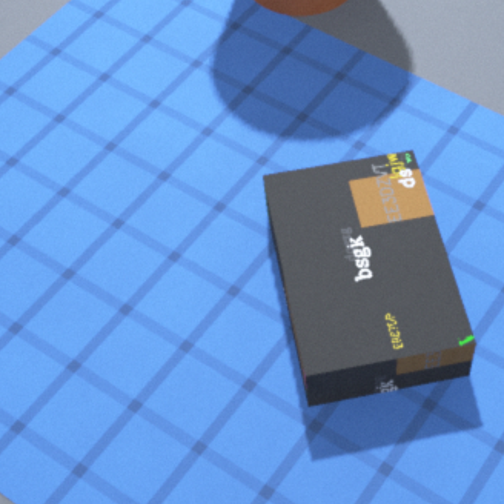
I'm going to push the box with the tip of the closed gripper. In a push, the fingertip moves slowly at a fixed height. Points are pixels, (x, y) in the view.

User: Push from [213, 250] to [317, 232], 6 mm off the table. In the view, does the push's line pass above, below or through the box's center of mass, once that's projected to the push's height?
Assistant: Above it

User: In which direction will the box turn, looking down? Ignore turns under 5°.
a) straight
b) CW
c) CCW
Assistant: b
